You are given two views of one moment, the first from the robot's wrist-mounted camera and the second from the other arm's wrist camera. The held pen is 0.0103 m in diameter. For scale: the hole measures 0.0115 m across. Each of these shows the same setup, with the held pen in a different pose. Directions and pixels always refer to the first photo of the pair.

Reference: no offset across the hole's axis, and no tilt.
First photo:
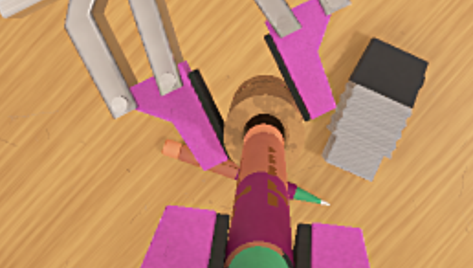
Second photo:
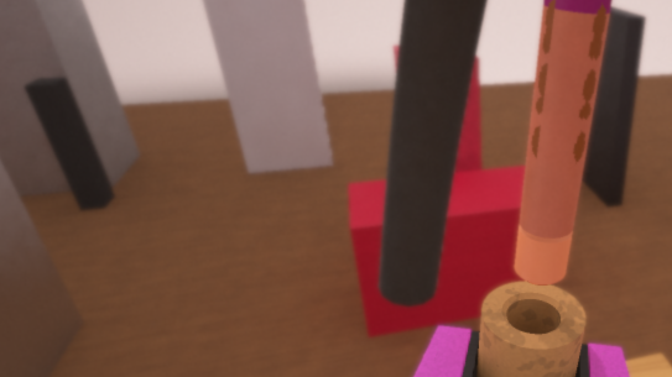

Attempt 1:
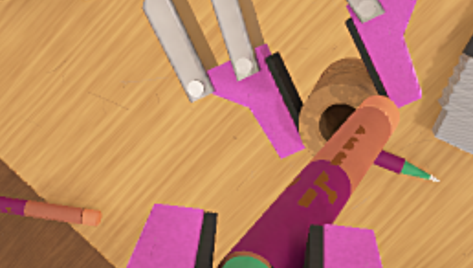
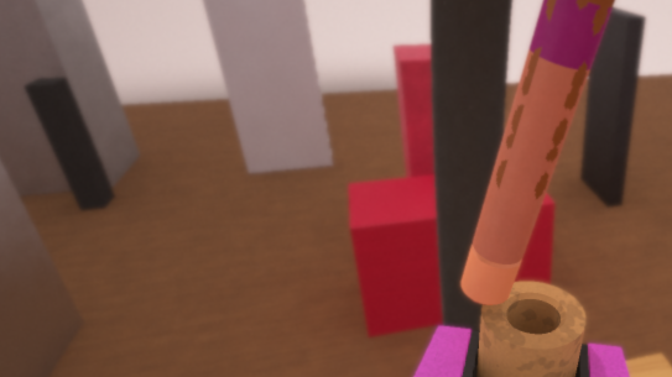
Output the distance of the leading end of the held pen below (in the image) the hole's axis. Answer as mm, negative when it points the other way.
-4.3

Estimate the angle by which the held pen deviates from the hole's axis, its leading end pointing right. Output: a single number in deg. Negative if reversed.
10
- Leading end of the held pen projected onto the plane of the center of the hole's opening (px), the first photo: (380, 111)
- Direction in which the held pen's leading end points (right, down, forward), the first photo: [0.34, -0.21, 0.92]
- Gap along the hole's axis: 3.5 mm

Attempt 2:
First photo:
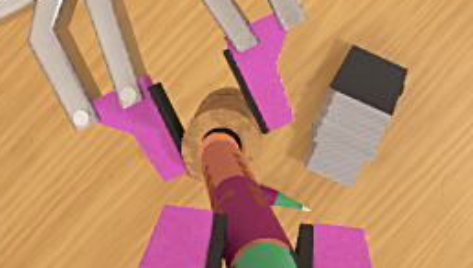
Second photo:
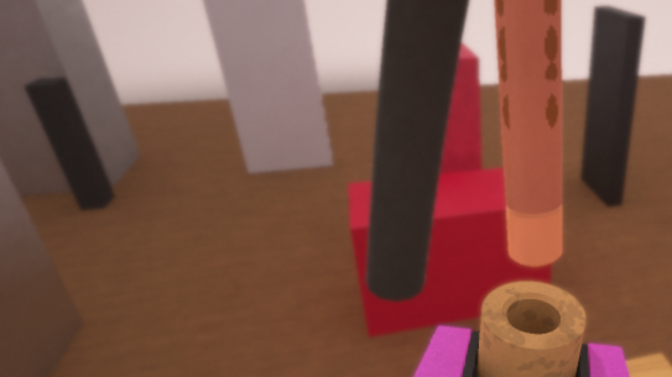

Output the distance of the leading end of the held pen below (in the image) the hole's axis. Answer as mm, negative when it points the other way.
-2.4

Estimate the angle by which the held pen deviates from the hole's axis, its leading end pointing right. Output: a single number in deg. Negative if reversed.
-8
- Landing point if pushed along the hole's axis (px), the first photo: (221, 139)
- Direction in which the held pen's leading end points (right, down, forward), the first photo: [-0.14, -0.07, 0.99]
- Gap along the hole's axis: 15.3 mm

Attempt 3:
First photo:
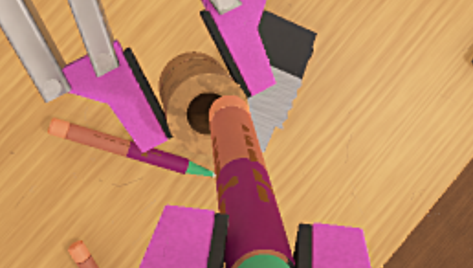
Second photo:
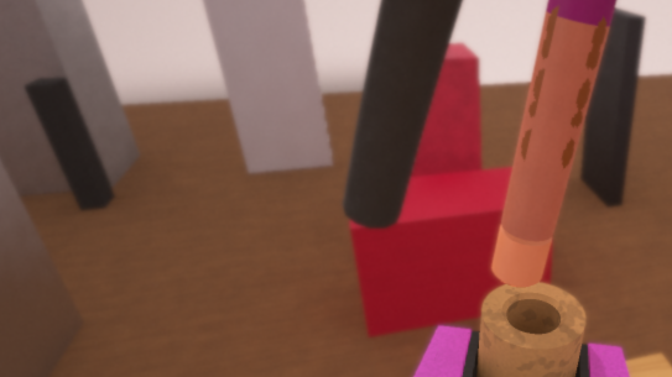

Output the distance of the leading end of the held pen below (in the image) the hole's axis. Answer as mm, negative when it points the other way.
-1.8

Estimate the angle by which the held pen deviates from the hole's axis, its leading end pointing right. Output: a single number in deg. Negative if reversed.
5
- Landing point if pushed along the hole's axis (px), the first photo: (224, 106)
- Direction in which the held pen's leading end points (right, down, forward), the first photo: [-0.10, -0.20, 0.97]
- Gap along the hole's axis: 8.7 mm

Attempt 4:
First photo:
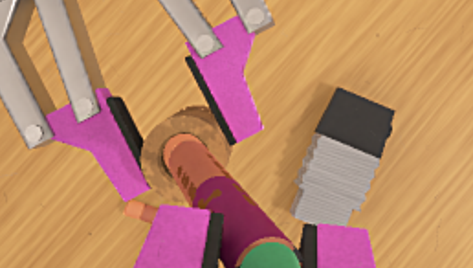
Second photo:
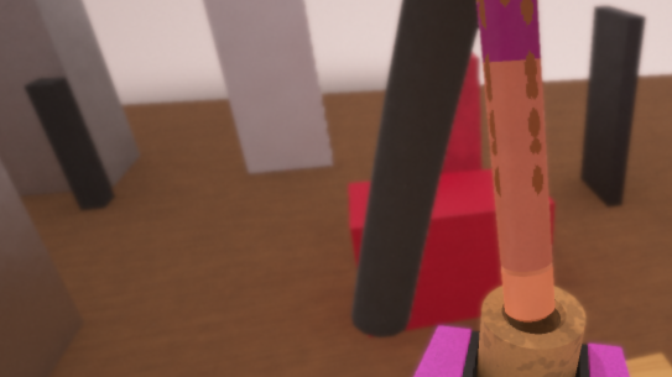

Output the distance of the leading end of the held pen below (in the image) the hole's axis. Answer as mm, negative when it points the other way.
-1.7

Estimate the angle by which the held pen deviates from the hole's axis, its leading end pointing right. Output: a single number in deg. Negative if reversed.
-14
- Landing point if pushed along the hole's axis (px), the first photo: (184, 152)
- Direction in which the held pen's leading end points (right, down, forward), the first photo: [-0.24, -0.07, 0.97]
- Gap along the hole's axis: 1.2 mm

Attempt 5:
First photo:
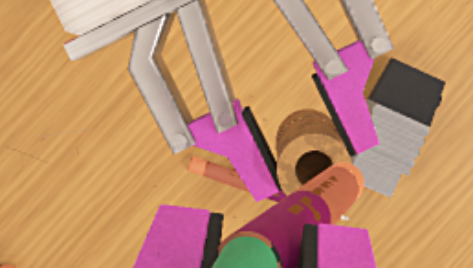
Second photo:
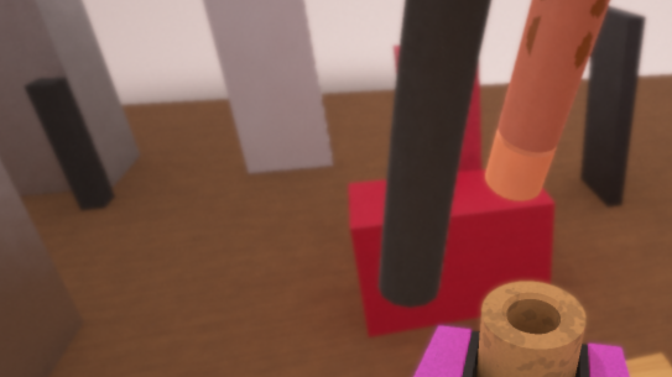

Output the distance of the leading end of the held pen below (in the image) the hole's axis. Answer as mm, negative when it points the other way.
-4.3

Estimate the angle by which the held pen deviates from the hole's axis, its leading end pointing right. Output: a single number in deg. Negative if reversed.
14
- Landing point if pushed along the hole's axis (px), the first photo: (334, 156)
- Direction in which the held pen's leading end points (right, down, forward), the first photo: [0.25, 0.02, 0.97]
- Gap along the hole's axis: 29.0 mm
